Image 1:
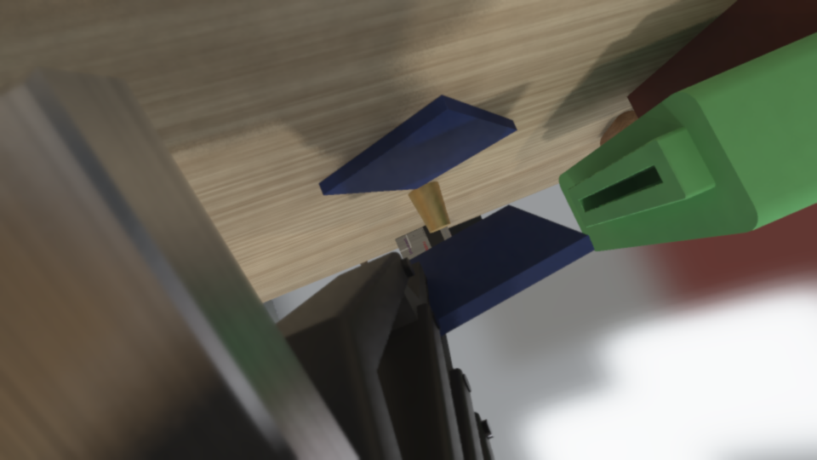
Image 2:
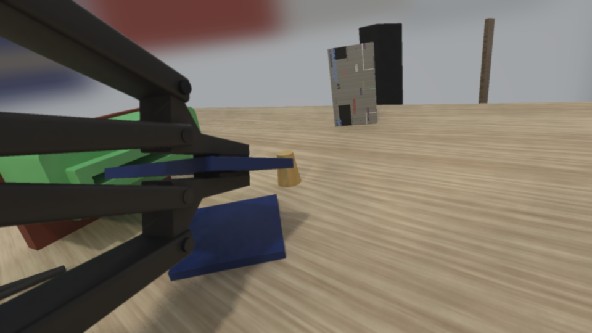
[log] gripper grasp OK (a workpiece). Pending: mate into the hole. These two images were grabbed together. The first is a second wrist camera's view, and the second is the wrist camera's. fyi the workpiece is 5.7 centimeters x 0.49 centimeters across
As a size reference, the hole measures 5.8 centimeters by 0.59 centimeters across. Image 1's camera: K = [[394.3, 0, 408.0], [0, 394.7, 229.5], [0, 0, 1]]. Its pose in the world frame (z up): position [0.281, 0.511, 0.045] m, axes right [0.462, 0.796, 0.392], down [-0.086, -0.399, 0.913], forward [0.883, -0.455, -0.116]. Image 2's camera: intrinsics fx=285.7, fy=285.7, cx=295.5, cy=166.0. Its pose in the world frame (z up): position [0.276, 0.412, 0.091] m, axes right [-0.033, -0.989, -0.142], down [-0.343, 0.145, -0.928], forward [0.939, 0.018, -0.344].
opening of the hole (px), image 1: (612, 193)
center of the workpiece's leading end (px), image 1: (543, 222)
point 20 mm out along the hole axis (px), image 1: (563, 214)
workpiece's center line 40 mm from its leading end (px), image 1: (442, 278)
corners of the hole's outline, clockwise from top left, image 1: (578, 200), (653, 165), (662, 182), (584, 212)
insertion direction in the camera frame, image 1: [0.92, -0.39, 0.01]
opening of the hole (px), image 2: (141, 162)
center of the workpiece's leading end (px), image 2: (160, 171)
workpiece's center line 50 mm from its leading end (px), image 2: (230, 165)
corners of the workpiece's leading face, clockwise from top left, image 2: (104, 168), (201, 166), (201, 174), (104, 179)
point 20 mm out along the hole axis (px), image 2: (162, 163)
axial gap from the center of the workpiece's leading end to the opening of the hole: 31.9 mm
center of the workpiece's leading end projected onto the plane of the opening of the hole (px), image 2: (124, 169)
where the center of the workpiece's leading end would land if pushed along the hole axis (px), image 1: (627, 186)
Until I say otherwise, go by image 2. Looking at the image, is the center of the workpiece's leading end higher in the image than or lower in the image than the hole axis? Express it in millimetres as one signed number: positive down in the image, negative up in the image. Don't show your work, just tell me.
4.8
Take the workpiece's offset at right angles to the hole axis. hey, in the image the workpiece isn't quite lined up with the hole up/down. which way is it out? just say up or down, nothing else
down
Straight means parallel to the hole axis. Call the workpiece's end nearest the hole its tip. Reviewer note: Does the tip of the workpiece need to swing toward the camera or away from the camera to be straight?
The tip needs to swing 2° toward the camera.
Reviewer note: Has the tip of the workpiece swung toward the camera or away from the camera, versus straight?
The tip has swung 2° away from the camera.
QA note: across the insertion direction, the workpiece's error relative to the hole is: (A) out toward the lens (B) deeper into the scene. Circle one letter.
A
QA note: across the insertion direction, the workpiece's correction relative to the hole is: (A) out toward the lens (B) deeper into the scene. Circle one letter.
B
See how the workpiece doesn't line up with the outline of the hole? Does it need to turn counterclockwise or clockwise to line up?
counterclockwise
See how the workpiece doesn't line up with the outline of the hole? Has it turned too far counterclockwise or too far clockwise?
clockwise
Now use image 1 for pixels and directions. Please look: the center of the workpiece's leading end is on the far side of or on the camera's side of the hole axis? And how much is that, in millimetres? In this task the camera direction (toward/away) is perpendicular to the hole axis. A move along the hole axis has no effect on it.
camera's side, 11.3 mm
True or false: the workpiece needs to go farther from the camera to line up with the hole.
True
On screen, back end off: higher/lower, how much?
Lower, 6°
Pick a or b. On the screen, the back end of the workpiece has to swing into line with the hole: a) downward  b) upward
b
